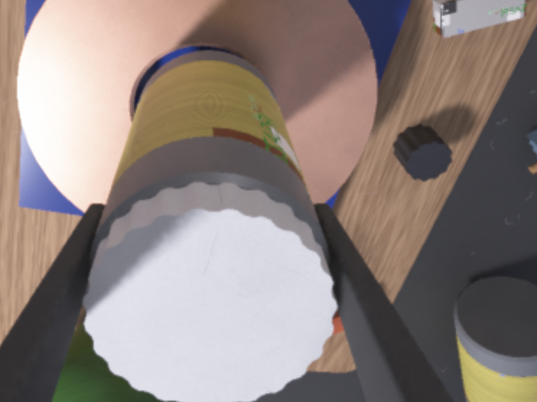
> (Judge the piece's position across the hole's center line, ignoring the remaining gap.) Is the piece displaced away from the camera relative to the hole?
No
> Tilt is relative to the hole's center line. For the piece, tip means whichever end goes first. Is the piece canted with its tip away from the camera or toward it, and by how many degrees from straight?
Tip away from the camera, 6°
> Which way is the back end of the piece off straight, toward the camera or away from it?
Toward the camera, by 6°.
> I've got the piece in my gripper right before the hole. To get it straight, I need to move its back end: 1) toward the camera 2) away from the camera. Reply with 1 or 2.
2
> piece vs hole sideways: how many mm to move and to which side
3.3 mm, left
